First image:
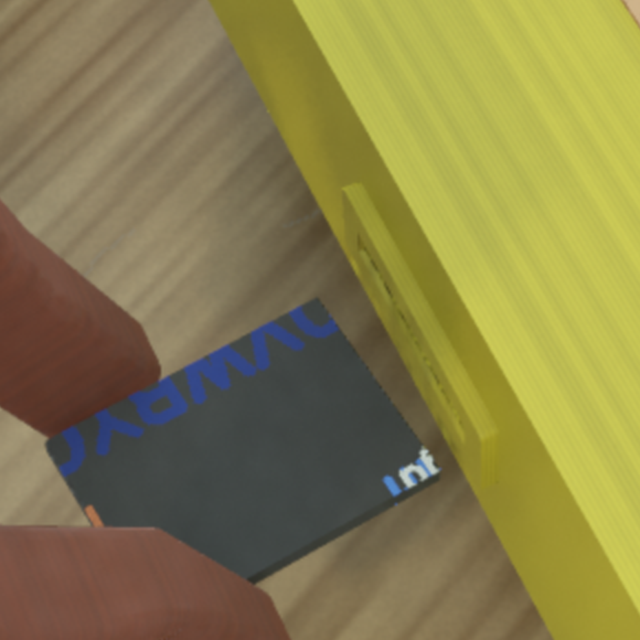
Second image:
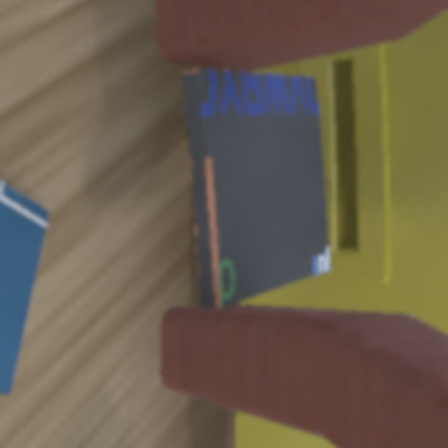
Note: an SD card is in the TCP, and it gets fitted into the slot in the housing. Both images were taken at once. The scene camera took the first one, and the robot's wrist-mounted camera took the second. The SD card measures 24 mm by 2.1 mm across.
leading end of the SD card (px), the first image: x=378, y=386
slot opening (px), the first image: x=409, y=336
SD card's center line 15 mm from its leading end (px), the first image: x=250, y=455
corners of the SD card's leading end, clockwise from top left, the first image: x=317, y=296, x=441, y=469, x=441, y=479, x=318, y=307
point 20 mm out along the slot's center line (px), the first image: x=229, y=410
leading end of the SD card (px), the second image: x=317, y=173
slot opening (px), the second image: x=343, y=153
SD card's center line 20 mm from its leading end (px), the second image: x=251, y=183
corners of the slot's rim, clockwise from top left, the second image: x=330, y=59, x=349, y=58, x=355, y=249, x=335, y=249
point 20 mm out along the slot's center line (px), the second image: x=282, y=138
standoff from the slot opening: 4.9 mm
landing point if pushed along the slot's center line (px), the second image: x=331, y=176
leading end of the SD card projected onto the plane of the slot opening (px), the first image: x=422, y=368
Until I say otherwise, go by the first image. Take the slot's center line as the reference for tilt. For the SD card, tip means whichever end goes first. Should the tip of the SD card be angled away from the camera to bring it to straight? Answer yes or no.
no
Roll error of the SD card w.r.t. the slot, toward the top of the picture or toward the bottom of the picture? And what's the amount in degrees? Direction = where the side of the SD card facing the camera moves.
0°
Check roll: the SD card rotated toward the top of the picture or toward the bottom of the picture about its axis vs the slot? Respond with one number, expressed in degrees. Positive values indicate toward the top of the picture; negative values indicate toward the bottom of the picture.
0
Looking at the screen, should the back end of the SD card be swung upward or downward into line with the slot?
upward
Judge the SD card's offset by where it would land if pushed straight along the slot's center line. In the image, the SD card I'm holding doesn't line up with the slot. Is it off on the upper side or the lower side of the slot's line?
lower
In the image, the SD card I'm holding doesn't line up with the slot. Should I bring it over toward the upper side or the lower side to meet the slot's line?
upper
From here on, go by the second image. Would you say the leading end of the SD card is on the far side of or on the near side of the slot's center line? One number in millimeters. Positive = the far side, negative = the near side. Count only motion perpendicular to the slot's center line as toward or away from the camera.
1.2
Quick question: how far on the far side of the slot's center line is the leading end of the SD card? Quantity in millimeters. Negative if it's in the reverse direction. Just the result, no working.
1.2
